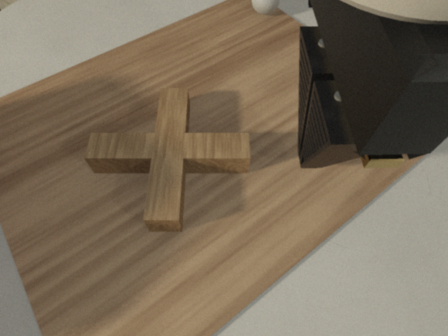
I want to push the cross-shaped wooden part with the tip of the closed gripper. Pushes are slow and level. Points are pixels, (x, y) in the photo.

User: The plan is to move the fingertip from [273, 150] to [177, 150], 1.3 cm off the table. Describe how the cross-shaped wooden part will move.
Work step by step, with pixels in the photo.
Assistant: In the photo, it goes mostly left.
The center of mass is at [170, 153].
The push's line passes through the center of mass.
Pushing left, through the center of mass, slides it with almost no turn.
Answer: It slides along with almost no turn.
